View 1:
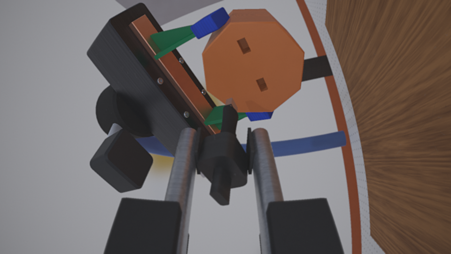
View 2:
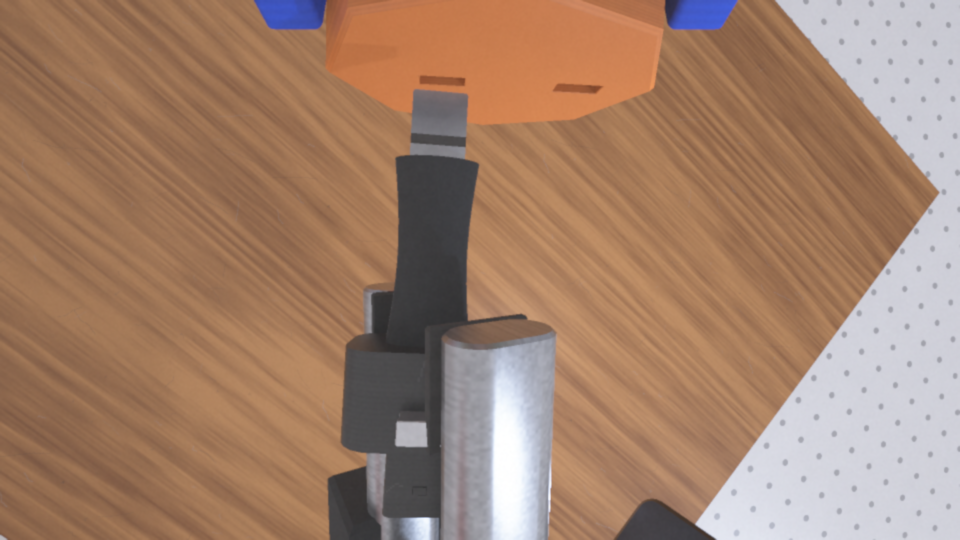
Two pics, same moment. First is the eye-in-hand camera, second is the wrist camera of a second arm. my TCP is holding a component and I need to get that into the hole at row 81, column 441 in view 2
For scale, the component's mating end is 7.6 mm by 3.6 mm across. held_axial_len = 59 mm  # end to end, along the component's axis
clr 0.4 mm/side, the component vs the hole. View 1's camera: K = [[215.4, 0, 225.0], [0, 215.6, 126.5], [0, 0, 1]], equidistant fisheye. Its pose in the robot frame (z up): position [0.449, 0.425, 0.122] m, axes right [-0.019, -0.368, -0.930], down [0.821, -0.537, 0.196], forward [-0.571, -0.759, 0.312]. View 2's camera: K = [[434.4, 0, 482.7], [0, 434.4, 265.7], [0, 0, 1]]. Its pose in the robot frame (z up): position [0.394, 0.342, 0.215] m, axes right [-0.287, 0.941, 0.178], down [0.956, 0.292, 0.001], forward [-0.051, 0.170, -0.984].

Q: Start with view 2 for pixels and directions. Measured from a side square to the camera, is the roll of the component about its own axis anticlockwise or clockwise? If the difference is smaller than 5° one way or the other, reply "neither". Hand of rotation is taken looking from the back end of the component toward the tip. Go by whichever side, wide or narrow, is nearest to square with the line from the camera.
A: neither
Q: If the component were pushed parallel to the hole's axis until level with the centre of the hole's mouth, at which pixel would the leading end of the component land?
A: (442,33)
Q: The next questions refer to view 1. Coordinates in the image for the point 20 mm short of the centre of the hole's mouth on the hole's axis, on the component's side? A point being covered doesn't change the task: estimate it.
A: (265,104)
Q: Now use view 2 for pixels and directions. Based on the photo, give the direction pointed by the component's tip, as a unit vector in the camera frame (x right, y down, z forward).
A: [0.05, -1.00, 0.00]
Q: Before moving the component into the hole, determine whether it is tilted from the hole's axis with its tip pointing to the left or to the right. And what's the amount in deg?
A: Right, 2°
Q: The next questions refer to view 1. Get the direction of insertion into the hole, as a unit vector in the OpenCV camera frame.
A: [0.06, -0.63, 0.77]
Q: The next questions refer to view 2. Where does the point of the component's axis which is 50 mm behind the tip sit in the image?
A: (422,444)
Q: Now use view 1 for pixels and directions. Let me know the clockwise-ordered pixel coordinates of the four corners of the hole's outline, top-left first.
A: (255,80), (263,77), (268,89), (261,92)
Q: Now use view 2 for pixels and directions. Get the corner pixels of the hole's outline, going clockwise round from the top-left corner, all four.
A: (417,75), (465,78), (464,86), (419,84)
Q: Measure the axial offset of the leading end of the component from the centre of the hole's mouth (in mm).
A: 8.6 mm
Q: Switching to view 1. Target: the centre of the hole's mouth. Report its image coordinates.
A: (262,85)
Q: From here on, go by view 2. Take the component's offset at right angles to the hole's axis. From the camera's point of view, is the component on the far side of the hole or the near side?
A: The near side
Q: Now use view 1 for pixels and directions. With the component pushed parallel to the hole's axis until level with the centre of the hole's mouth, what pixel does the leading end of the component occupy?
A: (232,95)
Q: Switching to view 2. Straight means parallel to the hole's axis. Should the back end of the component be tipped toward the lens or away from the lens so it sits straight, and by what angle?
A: Away from the lens, 3°
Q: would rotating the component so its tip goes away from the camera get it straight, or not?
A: no
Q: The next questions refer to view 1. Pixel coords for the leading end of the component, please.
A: (232,103)
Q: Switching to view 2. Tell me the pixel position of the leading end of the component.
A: (441,95)
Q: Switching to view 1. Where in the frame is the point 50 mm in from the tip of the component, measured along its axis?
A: (222,178)
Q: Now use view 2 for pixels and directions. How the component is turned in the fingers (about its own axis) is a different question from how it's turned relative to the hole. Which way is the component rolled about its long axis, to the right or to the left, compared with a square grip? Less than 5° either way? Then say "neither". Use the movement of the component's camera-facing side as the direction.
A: Left
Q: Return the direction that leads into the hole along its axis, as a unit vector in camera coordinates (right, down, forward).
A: [0.03, -1.00, -0.06]
